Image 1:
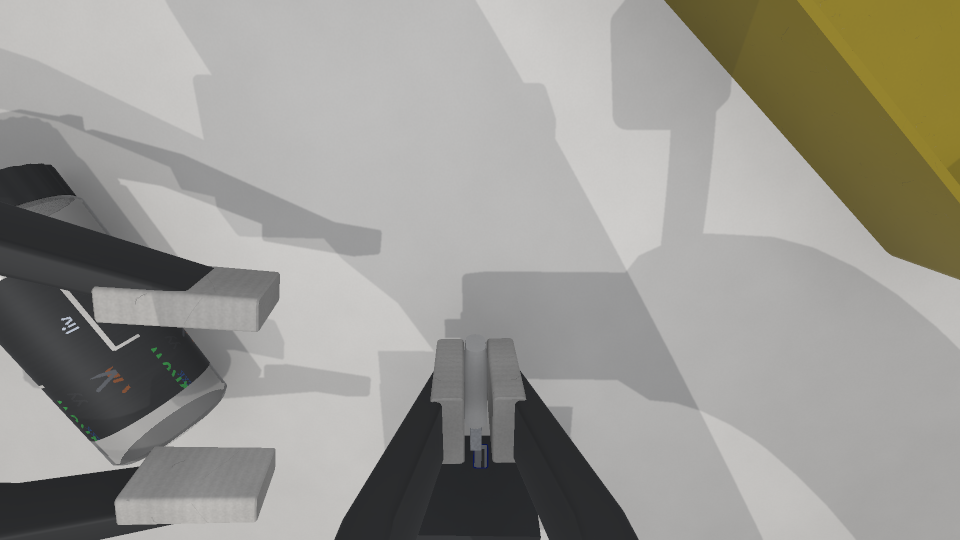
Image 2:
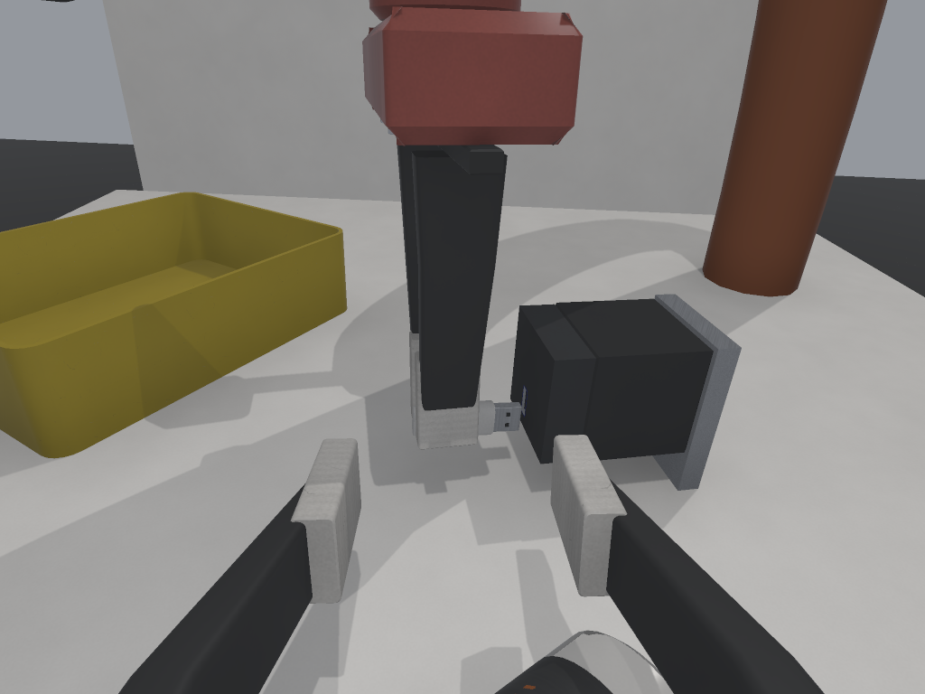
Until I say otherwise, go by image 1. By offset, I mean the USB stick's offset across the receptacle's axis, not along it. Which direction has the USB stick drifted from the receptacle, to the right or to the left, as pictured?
It has drifted to the left.

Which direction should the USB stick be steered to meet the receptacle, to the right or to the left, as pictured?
It should be steered to the right.

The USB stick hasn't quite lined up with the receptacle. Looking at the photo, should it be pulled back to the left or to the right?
It should be pulled back to the right.

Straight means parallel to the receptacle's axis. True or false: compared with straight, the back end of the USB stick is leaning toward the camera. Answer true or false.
true

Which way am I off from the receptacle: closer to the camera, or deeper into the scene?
Deeper into the scene.
